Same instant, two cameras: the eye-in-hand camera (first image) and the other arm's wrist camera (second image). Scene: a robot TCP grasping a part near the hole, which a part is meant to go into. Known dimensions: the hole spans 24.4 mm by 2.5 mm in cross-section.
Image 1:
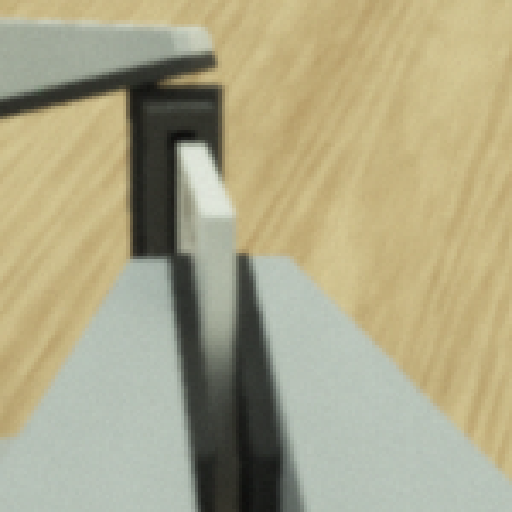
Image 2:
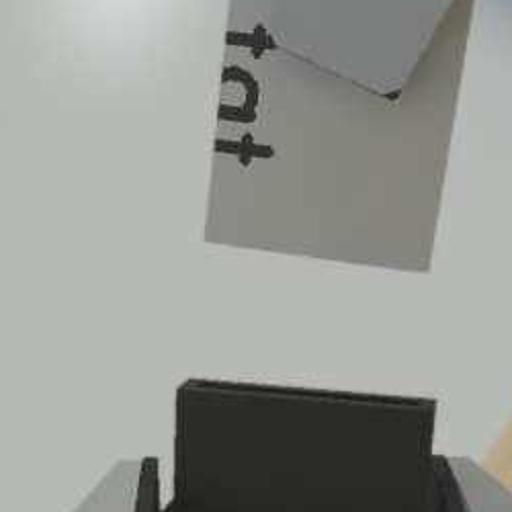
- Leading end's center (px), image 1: (192, 291)
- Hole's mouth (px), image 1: (184, 267)
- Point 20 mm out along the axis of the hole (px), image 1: (195, 301)
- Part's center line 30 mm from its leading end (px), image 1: (217, 390)
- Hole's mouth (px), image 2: (307, 393)
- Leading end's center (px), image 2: (315, 257)
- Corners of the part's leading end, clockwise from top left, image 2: (203, 242), (207, 240), (429, 272), (428, 274)
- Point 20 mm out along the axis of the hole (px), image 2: (318, 206)
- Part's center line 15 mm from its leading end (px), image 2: (335, 109)
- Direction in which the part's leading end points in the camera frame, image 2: [-0.12, 0.95, 0.29]
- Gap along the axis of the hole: 14.8 mm
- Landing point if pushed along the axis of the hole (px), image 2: (307, 393)
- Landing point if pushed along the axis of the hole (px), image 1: (184, 267)
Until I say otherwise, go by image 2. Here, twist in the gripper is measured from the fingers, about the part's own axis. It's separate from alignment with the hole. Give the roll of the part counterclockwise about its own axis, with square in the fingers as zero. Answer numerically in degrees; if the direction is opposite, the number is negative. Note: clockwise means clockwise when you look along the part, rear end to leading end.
0
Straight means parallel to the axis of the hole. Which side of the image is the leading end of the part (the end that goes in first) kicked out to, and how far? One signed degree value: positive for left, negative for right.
4°
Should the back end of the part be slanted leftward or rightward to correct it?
It should be slanted leftward.
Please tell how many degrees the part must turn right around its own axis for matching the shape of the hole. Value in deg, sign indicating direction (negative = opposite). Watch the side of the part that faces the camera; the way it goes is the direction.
0
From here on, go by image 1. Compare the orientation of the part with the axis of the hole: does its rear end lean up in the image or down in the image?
Down
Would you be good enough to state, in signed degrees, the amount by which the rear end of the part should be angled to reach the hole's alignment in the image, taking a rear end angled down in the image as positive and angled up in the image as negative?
-4°
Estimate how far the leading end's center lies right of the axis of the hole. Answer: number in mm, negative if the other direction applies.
0.1
